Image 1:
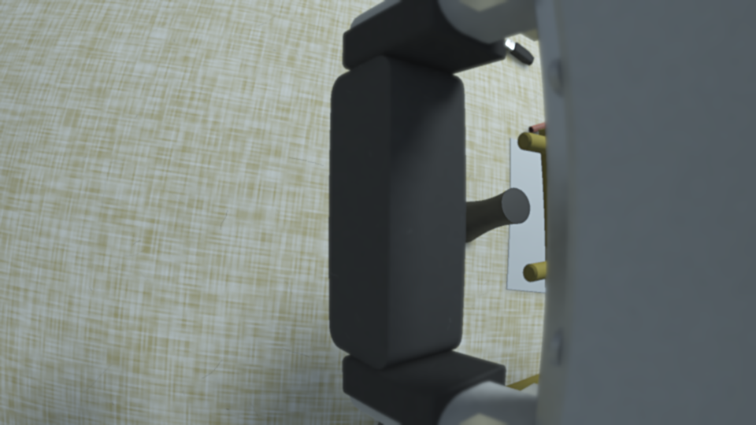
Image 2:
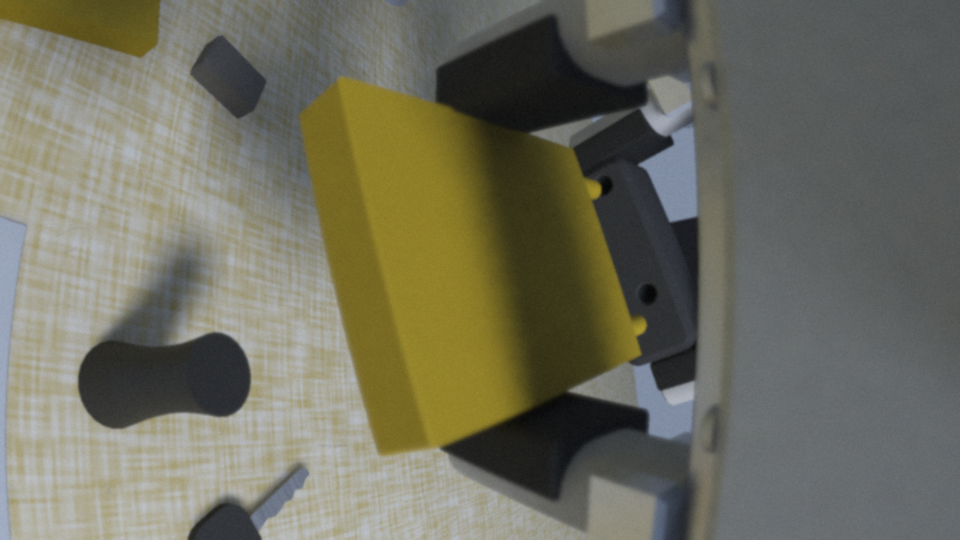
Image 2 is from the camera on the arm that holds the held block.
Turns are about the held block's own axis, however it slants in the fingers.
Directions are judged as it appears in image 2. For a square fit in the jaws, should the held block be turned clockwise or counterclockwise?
clockwise
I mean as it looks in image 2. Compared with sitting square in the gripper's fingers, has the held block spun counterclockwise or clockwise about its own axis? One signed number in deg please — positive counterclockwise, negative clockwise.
+19
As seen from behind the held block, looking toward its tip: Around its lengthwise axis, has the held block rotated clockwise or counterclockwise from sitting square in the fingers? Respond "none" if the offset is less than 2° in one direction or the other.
counterclockwise
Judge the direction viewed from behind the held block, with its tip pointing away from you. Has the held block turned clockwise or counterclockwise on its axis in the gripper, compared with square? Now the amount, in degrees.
counterclockwise, 19°
